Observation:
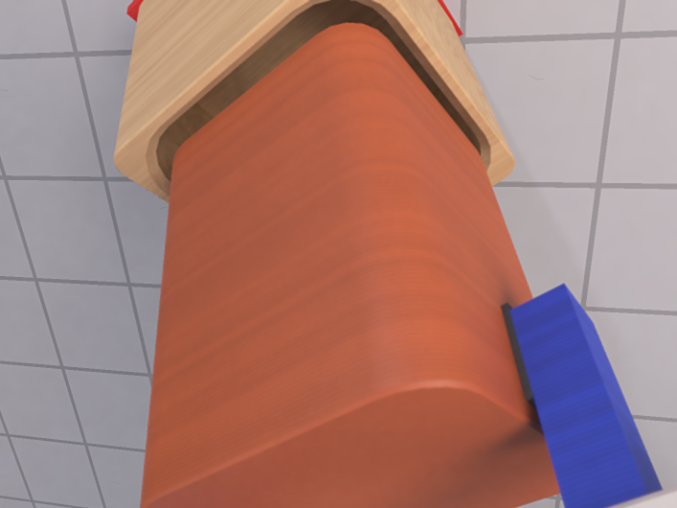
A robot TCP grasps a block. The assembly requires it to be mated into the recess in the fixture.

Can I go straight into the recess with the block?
Yes. It's lined up and straight, so guide it straight in.
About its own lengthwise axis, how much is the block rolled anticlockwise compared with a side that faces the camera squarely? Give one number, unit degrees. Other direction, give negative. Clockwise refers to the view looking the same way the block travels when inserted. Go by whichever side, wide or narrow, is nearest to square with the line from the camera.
32.7
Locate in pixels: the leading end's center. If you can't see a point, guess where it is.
(334, 169)
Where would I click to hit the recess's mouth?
(326, 166)
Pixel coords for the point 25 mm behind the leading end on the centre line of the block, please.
(346, 252)
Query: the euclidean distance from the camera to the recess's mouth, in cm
14.1 cm
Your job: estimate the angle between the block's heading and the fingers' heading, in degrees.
12.7
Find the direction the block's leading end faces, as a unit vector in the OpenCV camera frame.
[-0.12, -0.79, 0.60]
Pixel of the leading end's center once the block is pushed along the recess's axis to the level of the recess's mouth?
(332, 161)
